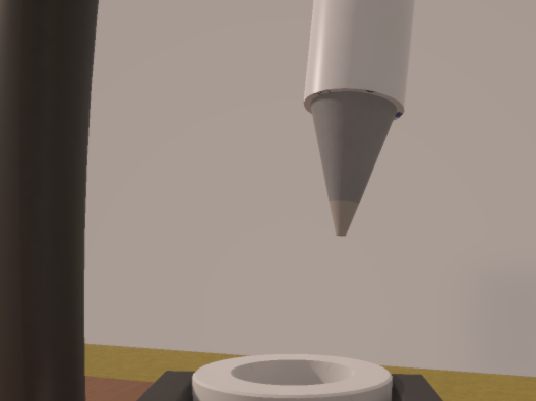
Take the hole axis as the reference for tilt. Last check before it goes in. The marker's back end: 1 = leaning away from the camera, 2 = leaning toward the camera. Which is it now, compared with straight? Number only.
1
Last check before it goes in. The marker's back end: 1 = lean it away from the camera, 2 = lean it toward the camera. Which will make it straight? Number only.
2
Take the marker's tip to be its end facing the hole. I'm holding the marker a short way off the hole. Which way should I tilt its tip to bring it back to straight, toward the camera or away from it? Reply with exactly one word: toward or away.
away
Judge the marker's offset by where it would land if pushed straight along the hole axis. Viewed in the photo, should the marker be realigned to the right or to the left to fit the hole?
Left
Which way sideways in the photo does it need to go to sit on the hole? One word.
left
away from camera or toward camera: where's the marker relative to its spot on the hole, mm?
away from camera, 3.8 mm
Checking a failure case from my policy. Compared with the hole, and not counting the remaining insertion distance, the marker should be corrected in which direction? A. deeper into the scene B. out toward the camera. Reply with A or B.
B
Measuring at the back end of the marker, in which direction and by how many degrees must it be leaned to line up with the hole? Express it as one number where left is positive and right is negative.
+5°
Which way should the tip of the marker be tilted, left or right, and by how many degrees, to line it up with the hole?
Right, 5 degrees
